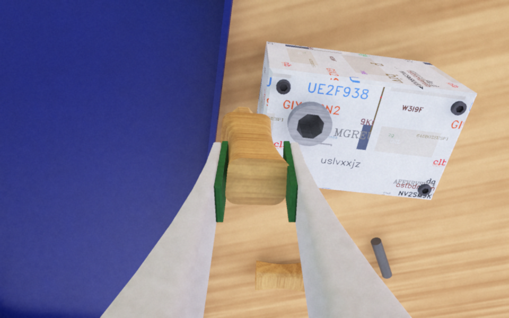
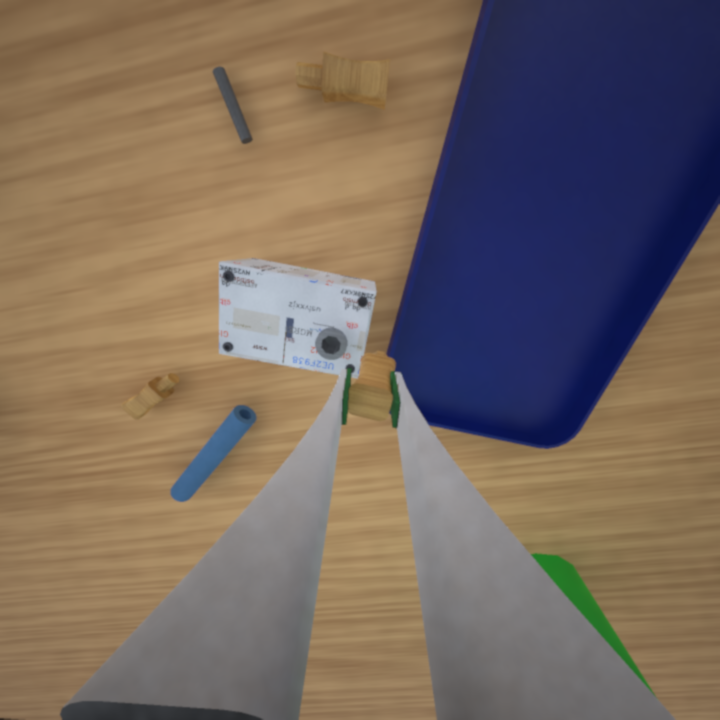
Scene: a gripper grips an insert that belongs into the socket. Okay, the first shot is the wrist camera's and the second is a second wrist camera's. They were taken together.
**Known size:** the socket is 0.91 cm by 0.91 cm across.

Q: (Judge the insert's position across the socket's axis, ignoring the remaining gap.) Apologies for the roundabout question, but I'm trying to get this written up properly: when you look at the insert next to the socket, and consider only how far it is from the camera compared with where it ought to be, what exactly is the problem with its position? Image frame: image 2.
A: It's too far from the camera
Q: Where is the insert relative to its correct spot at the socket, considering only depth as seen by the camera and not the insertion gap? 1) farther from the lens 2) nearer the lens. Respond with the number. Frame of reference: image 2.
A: 1
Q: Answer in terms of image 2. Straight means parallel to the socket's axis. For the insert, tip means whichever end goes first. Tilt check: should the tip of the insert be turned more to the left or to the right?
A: left
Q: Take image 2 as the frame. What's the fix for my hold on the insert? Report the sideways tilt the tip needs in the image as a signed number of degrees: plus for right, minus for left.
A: -6.9°
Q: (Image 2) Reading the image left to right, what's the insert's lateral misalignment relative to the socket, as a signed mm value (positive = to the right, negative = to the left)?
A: +24.2 mm
